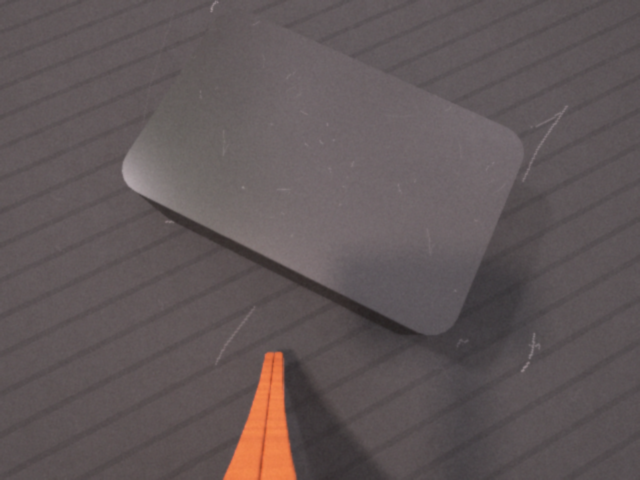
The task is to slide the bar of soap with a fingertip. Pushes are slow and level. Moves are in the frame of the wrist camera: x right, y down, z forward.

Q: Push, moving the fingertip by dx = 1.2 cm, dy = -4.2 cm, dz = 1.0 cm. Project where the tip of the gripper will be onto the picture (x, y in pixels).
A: [318, 210]

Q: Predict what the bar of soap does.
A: It slides along with almost no turn.
